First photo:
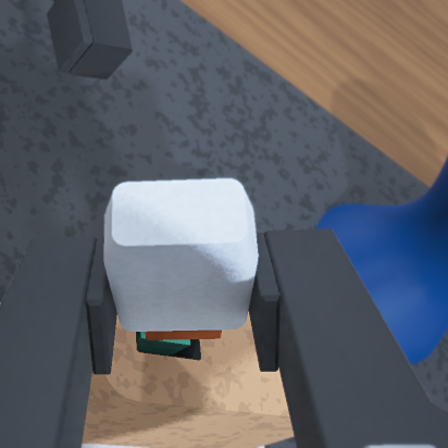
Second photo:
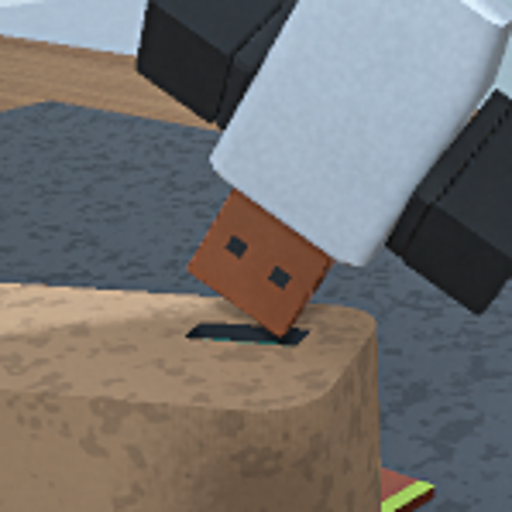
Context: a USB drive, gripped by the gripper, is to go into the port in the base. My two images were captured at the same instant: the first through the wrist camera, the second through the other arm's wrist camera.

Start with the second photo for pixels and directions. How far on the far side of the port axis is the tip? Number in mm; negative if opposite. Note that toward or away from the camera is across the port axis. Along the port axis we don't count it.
-1
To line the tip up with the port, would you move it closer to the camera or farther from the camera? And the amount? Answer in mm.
1 mm farther
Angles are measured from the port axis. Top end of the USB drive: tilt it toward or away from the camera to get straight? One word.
away
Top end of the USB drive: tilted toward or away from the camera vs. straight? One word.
toward
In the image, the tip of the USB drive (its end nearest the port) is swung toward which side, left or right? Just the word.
left
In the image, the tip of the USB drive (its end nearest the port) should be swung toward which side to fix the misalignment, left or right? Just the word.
right
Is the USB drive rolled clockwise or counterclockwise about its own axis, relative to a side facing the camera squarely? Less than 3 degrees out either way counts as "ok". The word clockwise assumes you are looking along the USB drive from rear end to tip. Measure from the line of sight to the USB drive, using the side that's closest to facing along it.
clockwise
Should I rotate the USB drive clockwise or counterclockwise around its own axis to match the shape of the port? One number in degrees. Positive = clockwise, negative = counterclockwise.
-2.5
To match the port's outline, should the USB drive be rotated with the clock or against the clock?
against
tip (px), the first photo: (183, 326)
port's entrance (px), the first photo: (168, 341)
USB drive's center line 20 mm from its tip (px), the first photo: (181, 277)
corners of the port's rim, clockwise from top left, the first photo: (135, 321), (198, 331), (201, 360), (136, 352)
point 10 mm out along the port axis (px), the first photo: (202, 322)
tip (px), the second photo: (240, 298)
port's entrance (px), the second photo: (247, 333)
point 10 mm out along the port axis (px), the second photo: (241, 242)
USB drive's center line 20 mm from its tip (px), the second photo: (336, 142)
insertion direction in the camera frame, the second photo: [0.03, 0.91, 0.41]
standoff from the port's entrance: 4 mm
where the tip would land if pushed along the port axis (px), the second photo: (243, 337)
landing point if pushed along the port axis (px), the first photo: (168, 334)
